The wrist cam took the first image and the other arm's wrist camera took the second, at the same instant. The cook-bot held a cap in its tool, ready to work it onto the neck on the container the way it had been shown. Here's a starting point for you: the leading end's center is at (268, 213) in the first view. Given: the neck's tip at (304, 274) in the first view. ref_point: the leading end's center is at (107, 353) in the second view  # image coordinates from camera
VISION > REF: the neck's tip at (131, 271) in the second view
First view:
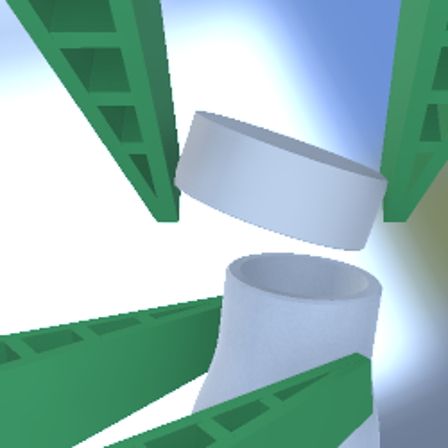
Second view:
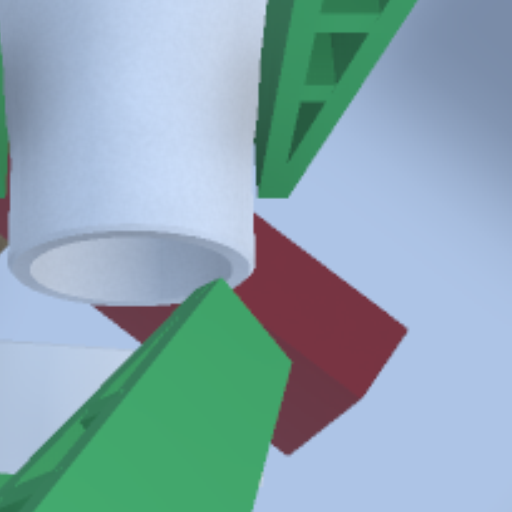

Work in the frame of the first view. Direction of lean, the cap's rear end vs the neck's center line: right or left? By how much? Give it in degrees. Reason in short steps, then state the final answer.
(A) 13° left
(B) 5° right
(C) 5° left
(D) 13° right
Leading end at (268, 213)
10 mm back along its center line: (284, 169)
If it were straight, that would be at (274, 168)
The difference has a component of 10.3 px right
At about 4.67 px/mm, that's 10.3 / 4.67 = 2.2 mm
Its rear end leans asin(2.2 / 10) = 13° that way, so its leading end points left
Final answer: D
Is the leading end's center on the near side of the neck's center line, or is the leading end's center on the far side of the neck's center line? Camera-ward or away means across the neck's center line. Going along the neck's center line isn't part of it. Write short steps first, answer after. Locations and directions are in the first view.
The first view: leading end at (268, 213), neck at (304, 274)
The second view: leading end at (107, 353), neck at (131, 271)
Let g be the gap along the axis, d the offset away from the first view's camera, and s the offset to the right in the first view
s ≈ -9.6 mm
In the first view it looks 12.2 mm out along the axis: 0.96 g + 0.29 d + 0.01 s = 12.2
In the second view it looks -3.2 mm across the axis (right is positive): 0.75 d - 0.66 s = -3.2
Solving: g = 16.6 mm, d = -12.7 mm
Final answer: Near side
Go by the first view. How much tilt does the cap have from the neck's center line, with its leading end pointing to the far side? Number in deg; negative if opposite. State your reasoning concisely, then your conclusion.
If it were straight, the cap would be seen about 77° from end-on
It's seen about 81° from end-on
Its rear end leans 81 - 77 = 4° to the far side, so its leading end points to the near side
Final answer: -4
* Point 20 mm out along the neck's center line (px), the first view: (314, 191)
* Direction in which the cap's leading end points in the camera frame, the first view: [-0.33, 0.92, 0.19]
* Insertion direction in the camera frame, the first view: [-0.11, 0.95, 0.28]
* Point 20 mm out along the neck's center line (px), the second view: (131, 402)
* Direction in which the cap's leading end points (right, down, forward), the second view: [0.08, -0.99, 0.08]
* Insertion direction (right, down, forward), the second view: [0.00, -0.95, 0.30]
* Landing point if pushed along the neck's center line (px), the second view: (108, 236)
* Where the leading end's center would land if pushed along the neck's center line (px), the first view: (260, 286)
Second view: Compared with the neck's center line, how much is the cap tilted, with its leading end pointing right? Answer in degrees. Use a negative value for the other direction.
5
